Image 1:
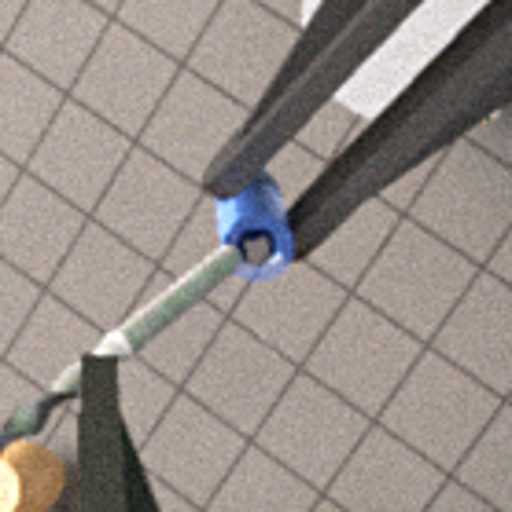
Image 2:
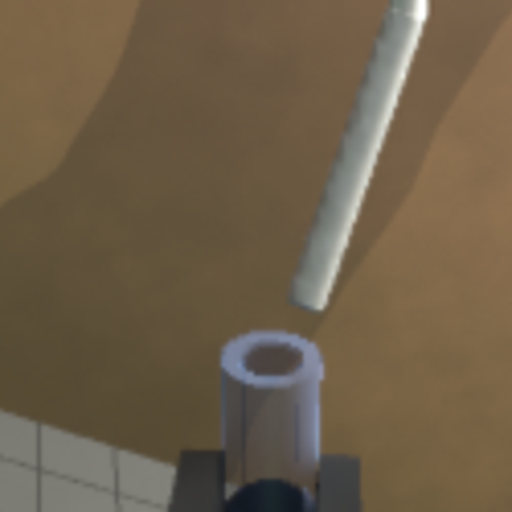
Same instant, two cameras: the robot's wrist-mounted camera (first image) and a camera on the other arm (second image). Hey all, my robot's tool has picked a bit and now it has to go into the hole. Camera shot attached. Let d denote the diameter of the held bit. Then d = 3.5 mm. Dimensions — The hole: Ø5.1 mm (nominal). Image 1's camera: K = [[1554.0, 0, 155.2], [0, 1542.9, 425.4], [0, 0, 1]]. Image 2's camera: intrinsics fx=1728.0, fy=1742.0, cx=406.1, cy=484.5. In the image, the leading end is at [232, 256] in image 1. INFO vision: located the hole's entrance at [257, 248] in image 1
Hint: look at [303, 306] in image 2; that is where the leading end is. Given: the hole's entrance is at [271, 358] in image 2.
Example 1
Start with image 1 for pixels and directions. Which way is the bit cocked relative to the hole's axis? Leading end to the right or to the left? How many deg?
Right, 31°

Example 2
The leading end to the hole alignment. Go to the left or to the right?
Right

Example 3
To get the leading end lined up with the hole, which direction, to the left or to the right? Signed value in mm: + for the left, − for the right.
-3.3

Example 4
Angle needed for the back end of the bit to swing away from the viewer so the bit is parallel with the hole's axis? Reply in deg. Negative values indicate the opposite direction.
-3

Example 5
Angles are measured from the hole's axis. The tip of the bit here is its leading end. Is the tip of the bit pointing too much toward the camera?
Yes

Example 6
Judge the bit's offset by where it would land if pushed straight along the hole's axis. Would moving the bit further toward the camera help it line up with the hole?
No

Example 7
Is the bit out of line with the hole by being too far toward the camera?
Yes

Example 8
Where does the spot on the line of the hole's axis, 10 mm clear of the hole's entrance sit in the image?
[262, 274]

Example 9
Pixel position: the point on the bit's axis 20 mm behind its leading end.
[147, 324]

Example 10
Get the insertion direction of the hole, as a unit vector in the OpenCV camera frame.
[0.00, -0.41, 0.91]

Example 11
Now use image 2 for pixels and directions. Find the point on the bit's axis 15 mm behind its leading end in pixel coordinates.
[360, 143]

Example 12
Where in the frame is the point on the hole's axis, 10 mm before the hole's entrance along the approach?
[271, 259]

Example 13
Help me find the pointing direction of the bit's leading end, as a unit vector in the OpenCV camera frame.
[-0.34, 0.92, 0.17]

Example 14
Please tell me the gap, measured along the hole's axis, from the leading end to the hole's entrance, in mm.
4.2 mm

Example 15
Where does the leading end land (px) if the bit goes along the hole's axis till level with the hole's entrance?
[302, 347]

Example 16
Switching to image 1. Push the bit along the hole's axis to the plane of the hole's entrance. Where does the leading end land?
[230, 246]

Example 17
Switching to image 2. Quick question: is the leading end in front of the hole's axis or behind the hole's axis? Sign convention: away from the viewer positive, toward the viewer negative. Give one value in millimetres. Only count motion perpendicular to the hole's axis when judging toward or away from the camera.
1.9
